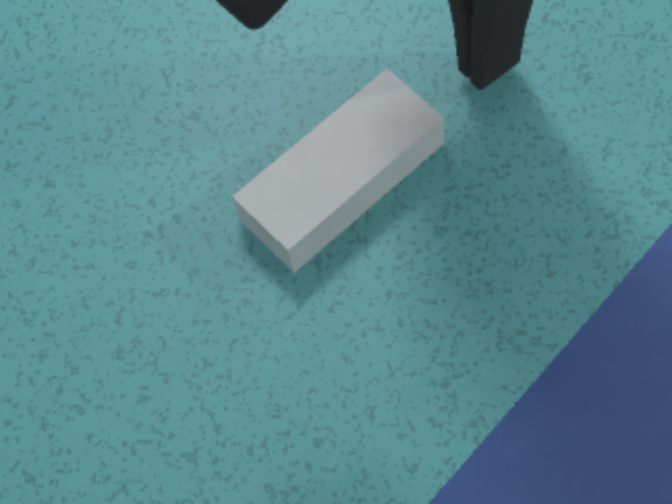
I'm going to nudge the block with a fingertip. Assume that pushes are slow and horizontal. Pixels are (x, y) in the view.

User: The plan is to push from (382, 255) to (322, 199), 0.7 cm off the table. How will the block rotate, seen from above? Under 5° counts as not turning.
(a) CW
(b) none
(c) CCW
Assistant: a
